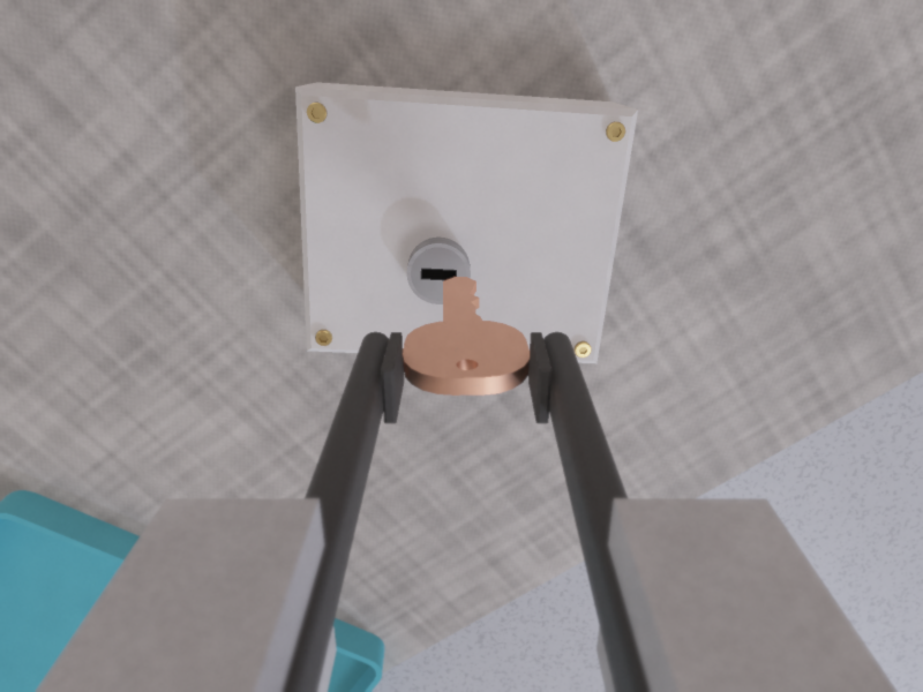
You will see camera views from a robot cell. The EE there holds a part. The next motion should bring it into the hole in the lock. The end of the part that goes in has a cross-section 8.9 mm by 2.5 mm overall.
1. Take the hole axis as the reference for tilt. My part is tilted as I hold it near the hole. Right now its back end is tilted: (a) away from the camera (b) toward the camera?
a
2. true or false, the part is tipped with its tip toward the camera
true
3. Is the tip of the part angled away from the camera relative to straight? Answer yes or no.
no
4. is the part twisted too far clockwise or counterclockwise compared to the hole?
counterclockwise
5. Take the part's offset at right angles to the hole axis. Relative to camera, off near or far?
Near
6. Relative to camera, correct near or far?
Far
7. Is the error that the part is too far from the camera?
No
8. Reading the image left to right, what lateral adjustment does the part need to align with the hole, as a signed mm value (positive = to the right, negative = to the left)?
-5.7 mm
